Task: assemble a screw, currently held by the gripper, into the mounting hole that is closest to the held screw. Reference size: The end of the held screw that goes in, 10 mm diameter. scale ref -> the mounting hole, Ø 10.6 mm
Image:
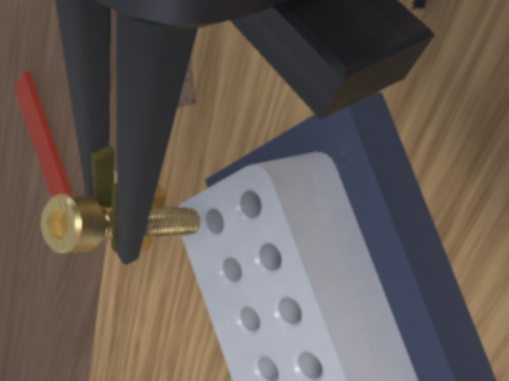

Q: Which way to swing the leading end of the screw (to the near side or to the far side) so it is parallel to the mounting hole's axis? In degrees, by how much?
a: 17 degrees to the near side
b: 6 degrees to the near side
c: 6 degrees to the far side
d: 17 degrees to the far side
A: a
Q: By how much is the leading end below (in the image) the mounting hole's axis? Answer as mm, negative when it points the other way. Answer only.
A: 0.4
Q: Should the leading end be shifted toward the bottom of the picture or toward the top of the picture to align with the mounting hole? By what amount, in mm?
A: 0.4 mm up
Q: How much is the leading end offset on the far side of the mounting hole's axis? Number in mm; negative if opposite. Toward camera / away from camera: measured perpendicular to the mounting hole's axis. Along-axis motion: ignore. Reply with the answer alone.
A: 0.6
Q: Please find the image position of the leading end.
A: (189,221)
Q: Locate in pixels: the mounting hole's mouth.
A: (248,205)
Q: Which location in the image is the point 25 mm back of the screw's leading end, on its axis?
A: (145,222)
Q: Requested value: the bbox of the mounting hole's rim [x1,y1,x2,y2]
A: [237, 191, 259, 218]
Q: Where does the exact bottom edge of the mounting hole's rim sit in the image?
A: (251,218)
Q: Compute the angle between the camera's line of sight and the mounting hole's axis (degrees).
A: 43
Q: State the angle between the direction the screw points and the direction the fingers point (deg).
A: 50
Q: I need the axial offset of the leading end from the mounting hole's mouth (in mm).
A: 29.6
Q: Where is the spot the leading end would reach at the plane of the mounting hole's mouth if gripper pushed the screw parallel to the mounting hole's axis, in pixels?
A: (247,206)
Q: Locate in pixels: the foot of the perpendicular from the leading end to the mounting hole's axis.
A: (190,220)
